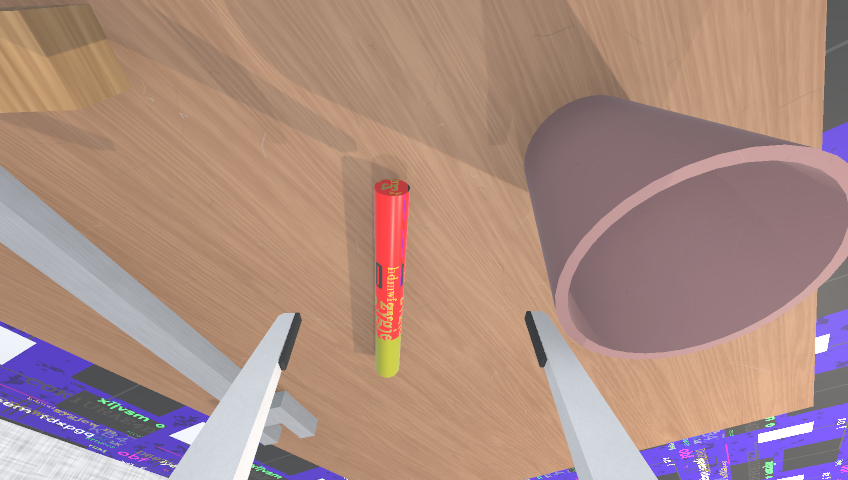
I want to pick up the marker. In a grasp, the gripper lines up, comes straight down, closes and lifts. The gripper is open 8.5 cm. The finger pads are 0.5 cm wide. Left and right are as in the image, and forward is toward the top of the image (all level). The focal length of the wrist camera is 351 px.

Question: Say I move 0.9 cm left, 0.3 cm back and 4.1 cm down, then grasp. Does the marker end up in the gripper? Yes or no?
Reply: No

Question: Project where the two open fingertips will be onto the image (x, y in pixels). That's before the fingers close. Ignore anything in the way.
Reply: (305, 253) and (483, 253)
